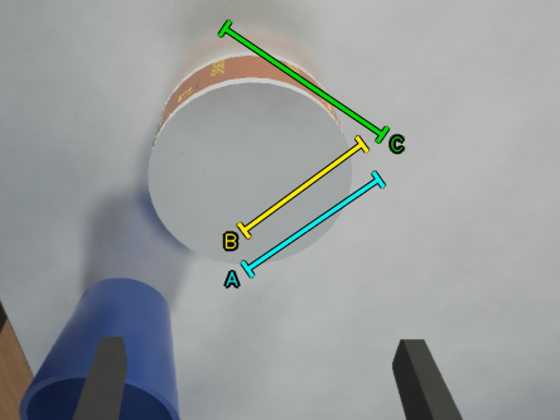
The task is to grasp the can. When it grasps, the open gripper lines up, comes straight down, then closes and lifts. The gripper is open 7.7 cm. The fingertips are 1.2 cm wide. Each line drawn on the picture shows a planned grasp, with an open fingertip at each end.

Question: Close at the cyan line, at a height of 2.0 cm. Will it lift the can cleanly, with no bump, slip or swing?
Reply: No
